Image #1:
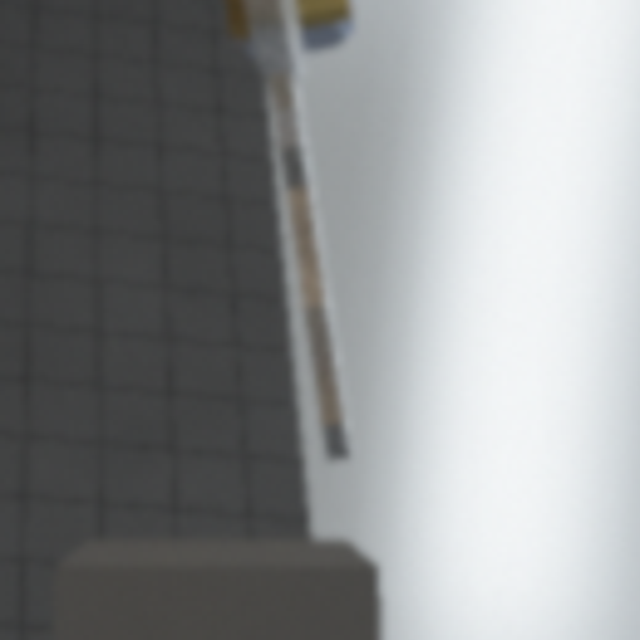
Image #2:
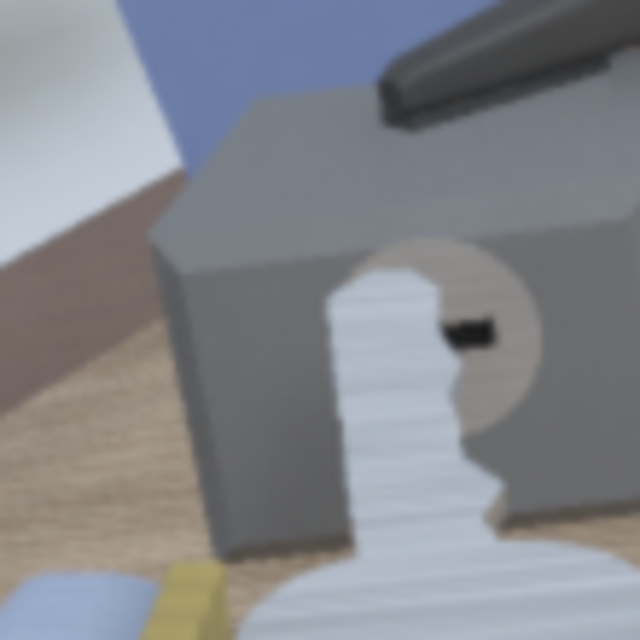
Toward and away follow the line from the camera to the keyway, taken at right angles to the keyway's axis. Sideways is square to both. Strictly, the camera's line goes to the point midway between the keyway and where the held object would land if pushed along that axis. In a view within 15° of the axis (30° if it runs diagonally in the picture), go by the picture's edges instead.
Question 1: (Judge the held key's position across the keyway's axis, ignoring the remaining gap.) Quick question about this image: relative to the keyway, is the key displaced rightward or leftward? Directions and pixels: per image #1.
It's displaced rightward.
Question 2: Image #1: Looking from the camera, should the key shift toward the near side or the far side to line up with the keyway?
Near side
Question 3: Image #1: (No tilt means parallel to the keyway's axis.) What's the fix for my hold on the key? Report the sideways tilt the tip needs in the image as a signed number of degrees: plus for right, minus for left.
-7.9°
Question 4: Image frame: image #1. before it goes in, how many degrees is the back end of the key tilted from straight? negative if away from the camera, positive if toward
+12.3°
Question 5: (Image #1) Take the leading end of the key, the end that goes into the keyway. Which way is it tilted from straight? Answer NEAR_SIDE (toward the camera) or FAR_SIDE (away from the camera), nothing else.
FAR_SIDE
